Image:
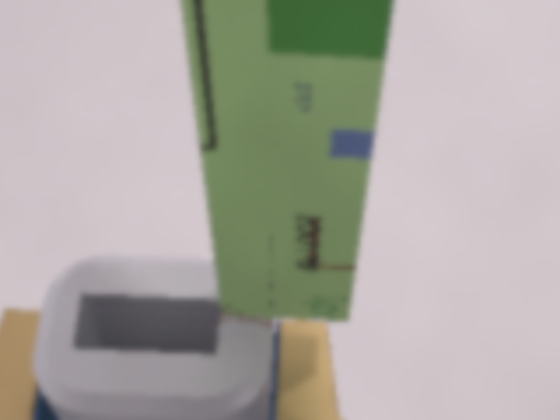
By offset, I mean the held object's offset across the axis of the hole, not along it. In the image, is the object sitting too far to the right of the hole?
Yes
